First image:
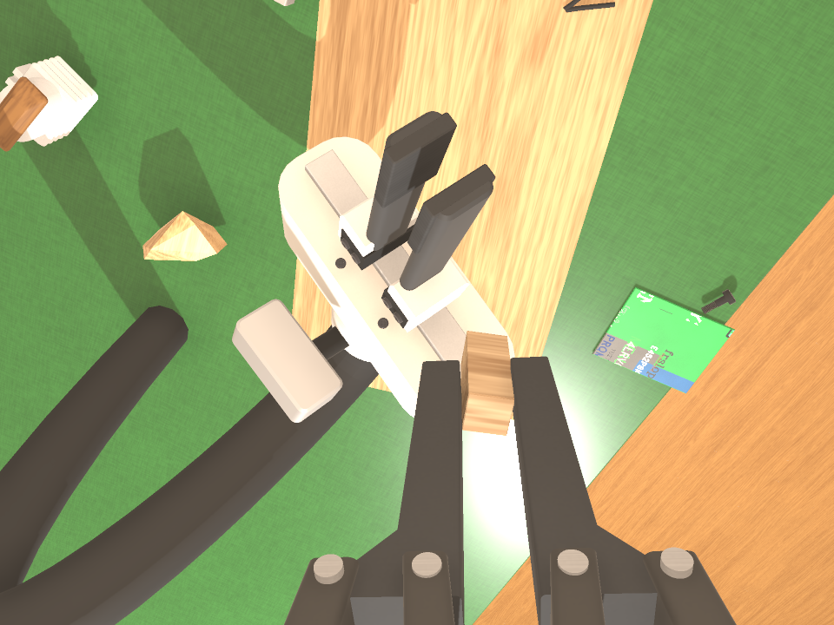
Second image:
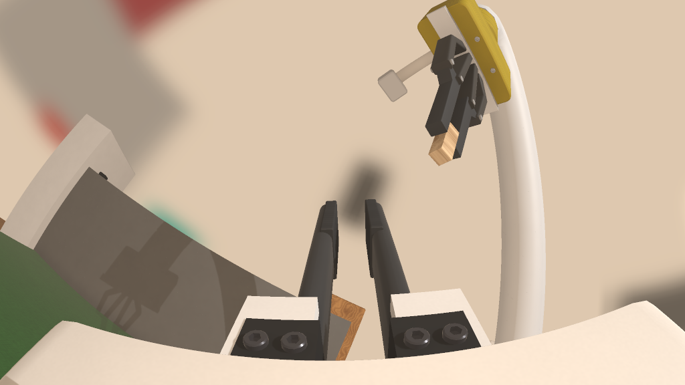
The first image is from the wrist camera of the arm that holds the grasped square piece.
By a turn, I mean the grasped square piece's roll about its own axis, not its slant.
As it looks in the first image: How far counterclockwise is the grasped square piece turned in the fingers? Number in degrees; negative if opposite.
-12
